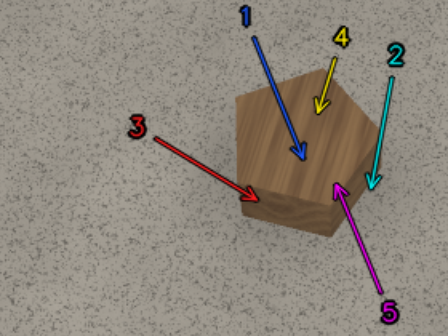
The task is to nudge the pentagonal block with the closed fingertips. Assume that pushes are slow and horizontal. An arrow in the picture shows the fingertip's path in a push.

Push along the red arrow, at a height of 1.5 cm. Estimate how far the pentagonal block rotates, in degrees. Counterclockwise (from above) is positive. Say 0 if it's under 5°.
32
